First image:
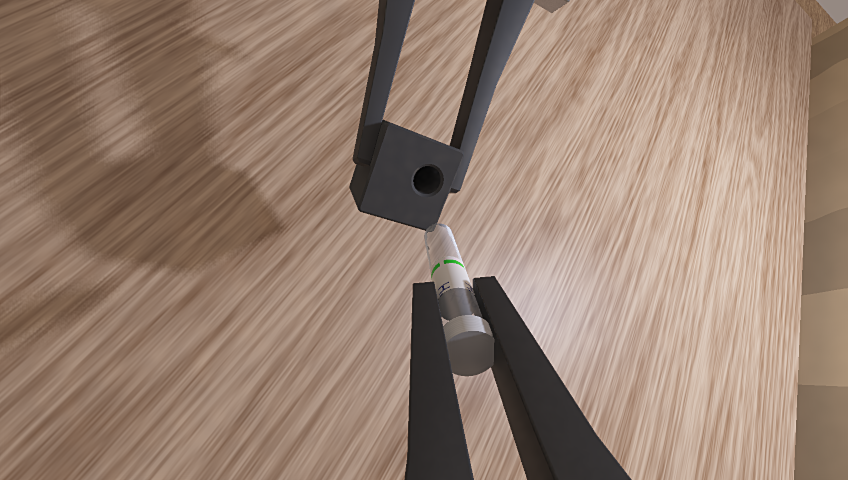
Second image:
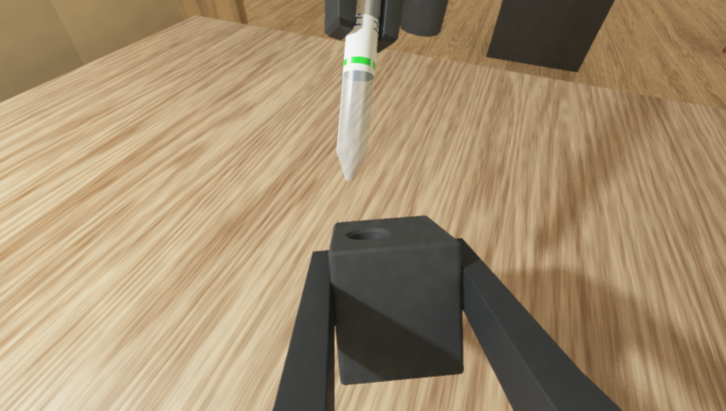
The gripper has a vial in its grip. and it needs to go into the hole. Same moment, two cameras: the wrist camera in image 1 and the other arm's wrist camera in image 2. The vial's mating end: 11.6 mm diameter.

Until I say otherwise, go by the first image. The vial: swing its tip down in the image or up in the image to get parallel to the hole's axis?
down
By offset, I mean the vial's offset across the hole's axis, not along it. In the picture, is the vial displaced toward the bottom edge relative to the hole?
Yes
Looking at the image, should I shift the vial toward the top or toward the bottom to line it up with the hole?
Shift it toward the top of the image.
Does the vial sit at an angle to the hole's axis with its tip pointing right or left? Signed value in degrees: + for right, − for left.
+11
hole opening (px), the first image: (427, 180)
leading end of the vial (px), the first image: (435, 226)
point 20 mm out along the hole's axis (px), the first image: (441, 191)
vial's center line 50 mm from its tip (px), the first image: (452, 289)
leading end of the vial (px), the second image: (349, 181)
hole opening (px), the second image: (368, 233)
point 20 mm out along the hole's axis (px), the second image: (363, 174)
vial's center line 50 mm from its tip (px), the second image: (361, 45)
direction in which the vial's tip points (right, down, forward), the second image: [-0.09, 1.00, 0.04]
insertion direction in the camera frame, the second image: [0.07, 0.98, 0.16]
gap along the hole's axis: 16.8 mm
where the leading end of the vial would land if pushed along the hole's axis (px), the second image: (353, 224)
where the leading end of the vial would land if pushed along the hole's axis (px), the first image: (424, 215)
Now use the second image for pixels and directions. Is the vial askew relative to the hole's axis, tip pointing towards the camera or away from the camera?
towards
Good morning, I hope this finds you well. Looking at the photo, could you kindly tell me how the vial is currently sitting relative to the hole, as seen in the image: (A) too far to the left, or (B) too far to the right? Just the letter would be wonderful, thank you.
A
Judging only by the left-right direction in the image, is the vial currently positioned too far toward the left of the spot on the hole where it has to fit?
Yes
